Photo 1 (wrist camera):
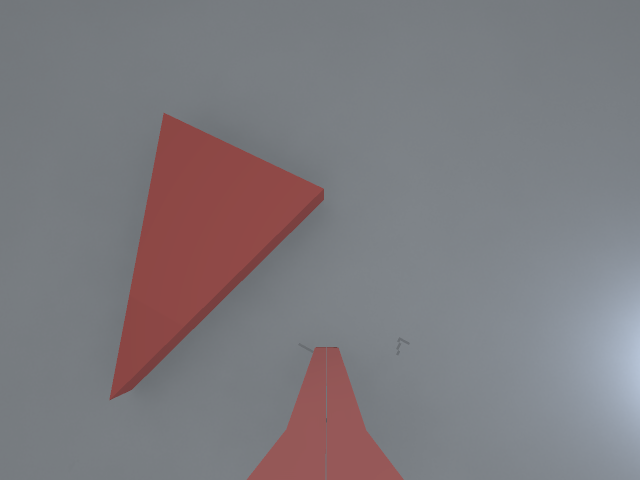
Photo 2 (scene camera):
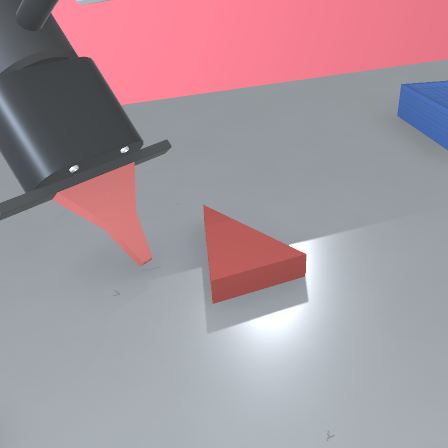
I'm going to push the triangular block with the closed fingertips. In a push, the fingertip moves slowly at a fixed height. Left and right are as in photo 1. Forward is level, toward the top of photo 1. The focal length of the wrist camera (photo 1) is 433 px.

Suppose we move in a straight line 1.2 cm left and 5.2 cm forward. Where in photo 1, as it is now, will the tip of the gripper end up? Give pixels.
(289, 184)

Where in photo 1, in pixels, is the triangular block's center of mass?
(206, 233)

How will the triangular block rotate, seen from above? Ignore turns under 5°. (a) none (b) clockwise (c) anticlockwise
c

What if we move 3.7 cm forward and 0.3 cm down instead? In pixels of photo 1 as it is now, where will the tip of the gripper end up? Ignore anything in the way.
(326, 233)

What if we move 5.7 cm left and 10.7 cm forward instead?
(158, 29)

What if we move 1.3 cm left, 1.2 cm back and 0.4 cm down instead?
(285, 391)

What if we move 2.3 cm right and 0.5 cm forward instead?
(402, 336)
